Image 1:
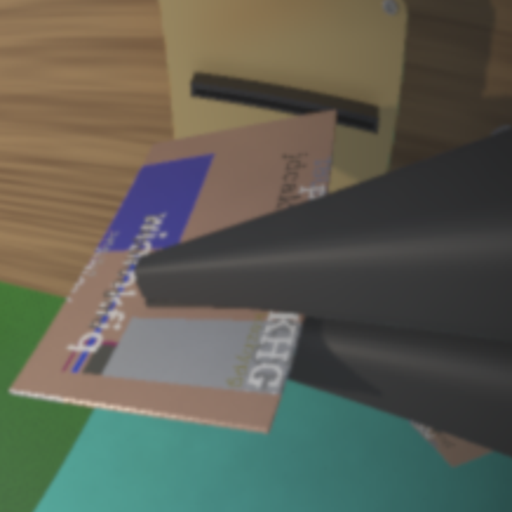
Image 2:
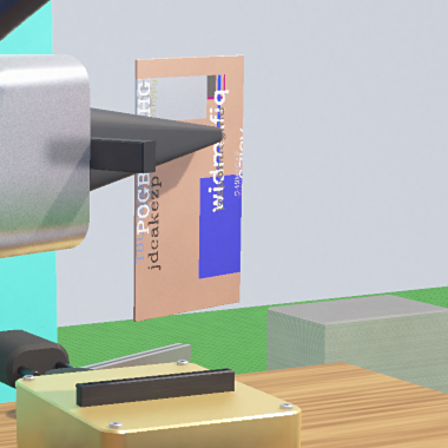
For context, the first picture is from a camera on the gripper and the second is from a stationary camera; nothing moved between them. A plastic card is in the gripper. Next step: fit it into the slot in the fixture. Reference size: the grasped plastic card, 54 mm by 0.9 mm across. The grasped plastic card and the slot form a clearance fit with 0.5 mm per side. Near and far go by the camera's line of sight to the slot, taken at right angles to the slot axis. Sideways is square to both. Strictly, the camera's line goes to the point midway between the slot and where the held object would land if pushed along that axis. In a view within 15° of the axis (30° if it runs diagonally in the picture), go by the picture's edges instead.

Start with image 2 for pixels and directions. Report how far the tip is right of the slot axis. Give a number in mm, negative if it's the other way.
+11
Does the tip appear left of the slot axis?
No
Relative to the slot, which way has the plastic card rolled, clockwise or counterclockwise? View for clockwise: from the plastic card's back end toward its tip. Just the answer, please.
Counterclockwise
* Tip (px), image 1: [239, 128]
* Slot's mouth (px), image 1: [283, 106]
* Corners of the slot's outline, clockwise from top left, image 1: [195, 88], [372, 123], [372, 129], [196, 94]
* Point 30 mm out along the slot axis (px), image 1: [271, 168]
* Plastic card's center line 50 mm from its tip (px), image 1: [190, 263]
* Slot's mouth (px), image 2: [156, 376]
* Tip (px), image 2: [188, 311]
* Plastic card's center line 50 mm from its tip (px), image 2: [190, 165]
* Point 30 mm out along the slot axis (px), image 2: [155, 291]
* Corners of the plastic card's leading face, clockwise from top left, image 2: [136, 321], [235, 302], [237, 302], [138, 321]
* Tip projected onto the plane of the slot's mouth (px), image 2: [188, 376]
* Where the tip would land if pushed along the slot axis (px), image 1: [251, 85]
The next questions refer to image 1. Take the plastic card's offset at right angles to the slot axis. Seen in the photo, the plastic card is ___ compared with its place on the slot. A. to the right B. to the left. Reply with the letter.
B
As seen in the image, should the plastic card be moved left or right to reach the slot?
Right
